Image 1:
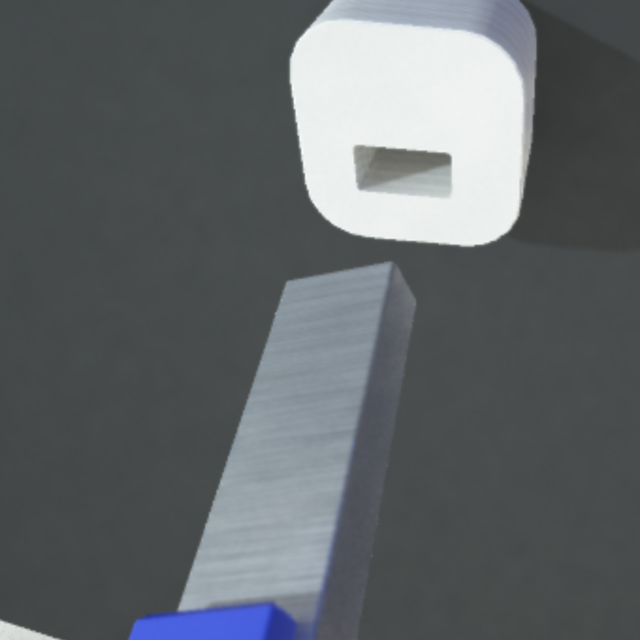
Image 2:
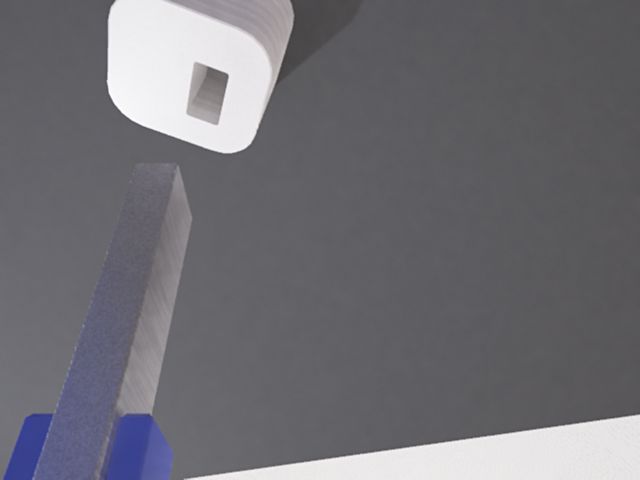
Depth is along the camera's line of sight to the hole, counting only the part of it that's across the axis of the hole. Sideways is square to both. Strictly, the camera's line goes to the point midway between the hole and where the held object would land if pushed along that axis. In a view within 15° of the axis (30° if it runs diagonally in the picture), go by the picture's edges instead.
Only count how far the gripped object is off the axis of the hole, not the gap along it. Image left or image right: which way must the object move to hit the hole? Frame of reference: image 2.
Image left

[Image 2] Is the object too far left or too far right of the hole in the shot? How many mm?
Right, 1.8 mm

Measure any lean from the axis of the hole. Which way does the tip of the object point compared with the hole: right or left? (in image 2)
Left

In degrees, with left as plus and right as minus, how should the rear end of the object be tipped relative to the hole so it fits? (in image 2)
+8°

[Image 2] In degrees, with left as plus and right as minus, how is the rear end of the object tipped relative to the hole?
-8°

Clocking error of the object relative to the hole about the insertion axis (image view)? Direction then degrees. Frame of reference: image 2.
CCW 18 deg

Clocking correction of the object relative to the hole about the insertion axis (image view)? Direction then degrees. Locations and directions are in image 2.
CW 18 deg

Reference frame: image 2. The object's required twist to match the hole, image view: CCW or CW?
CW
